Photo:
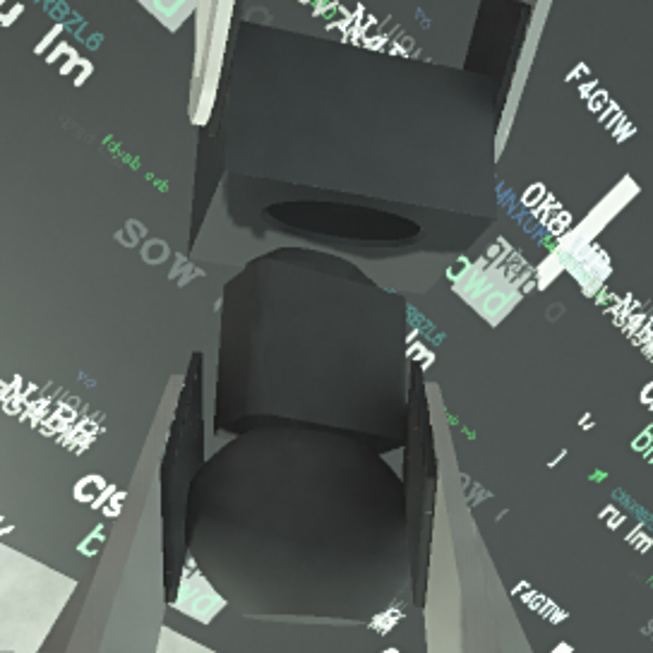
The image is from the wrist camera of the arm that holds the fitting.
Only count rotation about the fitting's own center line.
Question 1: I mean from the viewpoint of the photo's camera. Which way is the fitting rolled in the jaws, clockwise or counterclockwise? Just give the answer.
clockwise
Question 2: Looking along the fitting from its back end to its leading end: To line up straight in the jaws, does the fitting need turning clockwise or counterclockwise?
counterclockwise
